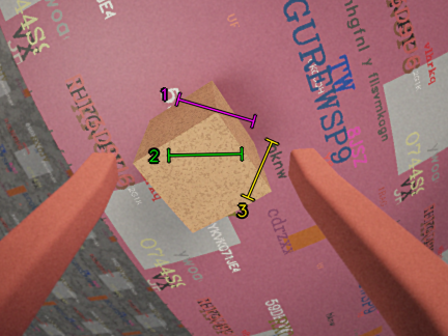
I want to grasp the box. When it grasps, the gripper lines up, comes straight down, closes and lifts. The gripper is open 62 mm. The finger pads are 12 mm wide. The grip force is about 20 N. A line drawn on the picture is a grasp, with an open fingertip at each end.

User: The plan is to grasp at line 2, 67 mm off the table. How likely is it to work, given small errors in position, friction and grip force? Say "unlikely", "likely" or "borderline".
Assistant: unlikely
